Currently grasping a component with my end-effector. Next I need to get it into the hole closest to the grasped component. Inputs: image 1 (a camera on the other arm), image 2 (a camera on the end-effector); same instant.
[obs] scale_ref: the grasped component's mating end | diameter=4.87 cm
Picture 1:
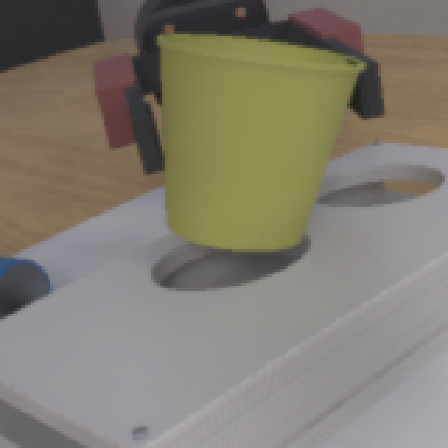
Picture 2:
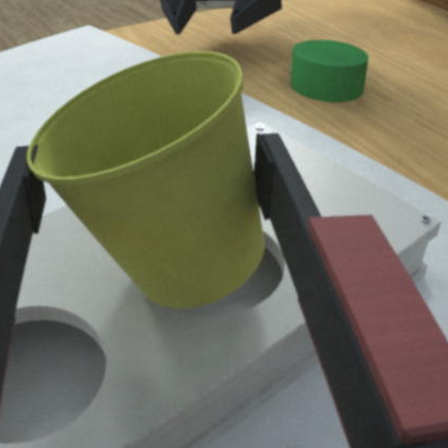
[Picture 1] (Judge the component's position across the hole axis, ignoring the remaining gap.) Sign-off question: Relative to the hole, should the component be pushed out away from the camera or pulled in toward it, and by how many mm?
In toward the camera, 5.9 mm

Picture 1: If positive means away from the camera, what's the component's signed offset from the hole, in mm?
+5.9 mm

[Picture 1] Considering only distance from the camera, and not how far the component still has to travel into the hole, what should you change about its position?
Move it closer to the camera

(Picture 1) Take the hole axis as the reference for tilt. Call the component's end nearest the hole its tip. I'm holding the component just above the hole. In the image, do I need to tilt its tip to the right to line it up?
Yes

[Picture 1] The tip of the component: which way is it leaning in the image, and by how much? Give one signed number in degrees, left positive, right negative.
18°

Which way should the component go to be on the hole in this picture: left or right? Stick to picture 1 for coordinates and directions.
left

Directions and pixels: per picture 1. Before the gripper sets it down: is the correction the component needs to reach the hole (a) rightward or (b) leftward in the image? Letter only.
b
